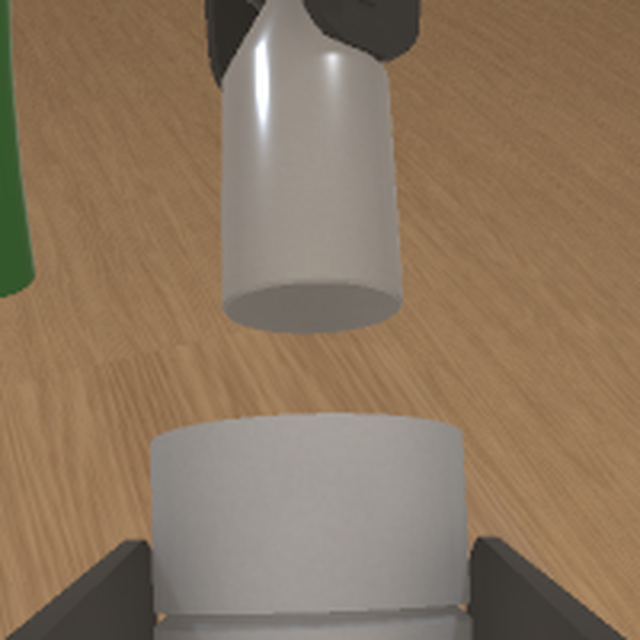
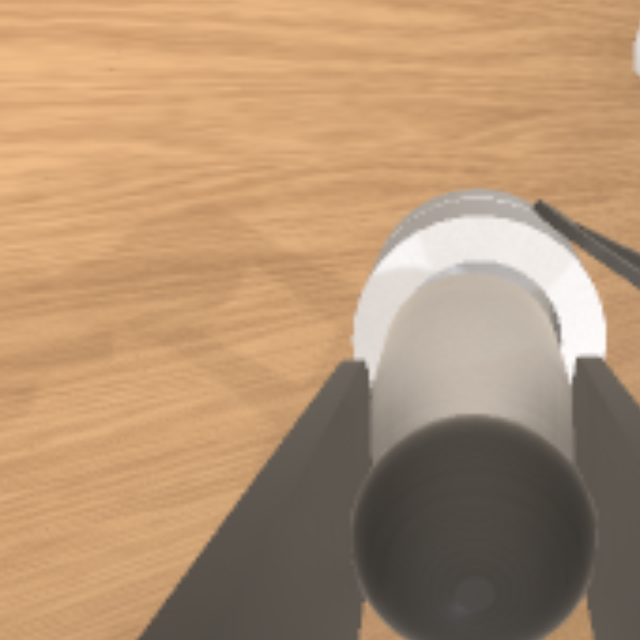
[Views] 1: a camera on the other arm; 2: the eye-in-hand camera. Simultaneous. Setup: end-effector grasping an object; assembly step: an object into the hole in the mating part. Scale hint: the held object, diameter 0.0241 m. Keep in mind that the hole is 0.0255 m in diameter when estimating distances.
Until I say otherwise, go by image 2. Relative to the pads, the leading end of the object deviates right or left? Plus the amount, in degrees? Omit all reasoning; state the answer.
0°

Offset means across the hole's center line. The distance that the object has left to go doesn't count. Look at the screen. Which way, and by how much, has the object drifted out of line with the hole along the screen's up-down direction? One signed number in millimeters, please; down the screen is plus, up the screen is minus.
-2.6 mm

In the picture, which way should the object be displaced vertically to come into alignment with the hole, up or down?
Down
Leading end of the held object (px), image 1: x=312, y=310
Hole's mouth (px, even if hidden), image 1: x=306, y=442
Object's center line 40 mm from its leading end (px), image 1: x=304, y=54
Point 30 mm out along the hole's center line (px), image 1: x=300, y=220
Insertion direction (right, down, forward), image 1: [0.03, 0.99, -0.15]
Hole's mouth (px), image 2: x=479, y=342
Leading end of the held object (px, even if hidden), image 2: x=471, y=357
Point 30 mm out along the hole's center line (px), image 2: x=482, y=401
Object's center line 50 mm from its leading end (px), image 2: x=473, y=498
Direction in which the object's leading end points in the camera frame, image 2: [-0.02, -0.18, 0.98]
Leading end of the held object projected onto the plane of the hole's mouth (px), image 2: x=470, y=325
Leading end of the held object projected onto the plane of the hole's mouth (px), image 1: x=317, y=445
